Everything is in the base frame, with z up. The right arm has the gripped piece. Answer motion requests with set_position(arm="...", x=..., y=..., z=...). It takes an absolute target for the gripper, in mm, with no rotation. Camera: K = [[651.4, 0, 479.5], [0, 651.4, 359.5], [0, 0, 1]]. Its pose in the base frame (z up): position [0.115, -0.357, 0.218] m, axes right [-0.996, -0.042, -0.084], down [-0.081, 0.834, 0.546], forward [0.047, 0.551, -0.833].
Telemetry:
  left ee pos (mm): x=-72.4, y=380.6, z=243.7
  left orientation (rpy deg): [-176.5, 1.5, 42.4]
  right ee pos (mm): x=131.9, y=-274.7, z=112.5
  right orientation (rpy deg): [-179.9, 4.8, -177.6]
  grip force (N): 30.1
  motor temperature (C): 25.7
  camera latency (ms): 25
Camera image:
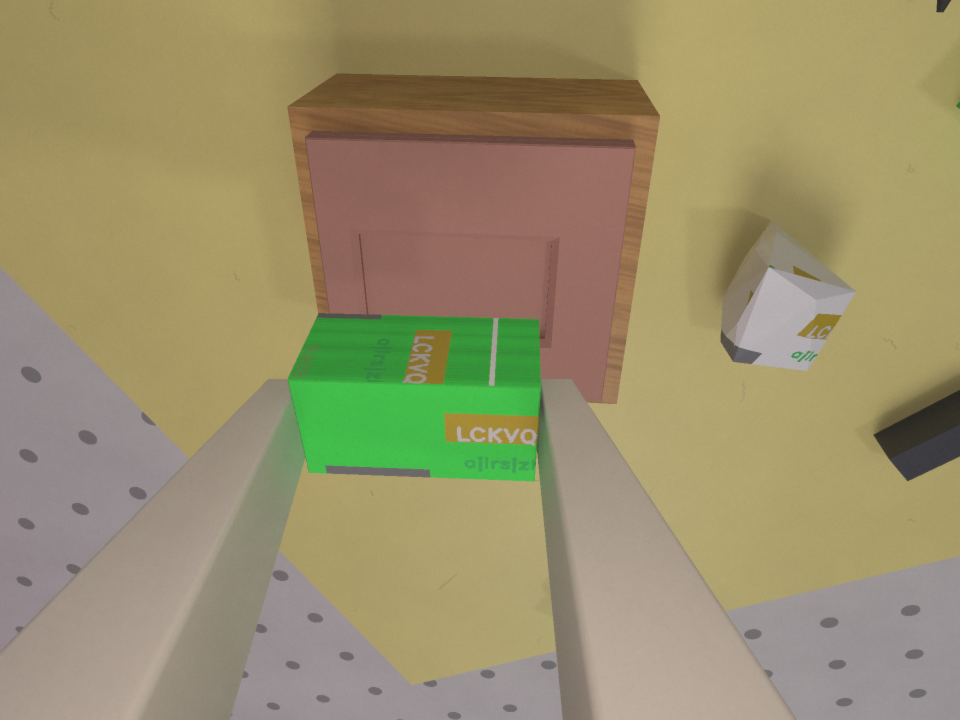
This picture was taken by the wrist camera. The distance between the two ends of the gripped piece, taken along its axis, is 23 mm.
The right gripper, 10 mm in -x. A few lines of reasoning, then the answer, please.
Now at x=131.9, y=-274.7, z=112.5
Move by x=-10.0, y=0.0, z=0.0
x: 131.9 - 10.0 = 121.9
y: -274.7 + 0.0 = -274.7
z: 112.5 + 0.0 = 112.5
Final answer: set_position(arm="right", x=121.9, y=-274.7, z=112.5)
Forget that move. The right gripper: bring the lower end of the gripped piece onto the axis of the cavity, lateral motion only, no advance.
set_position(arm="right", x=131.8, y=-269.6, z=112.5)
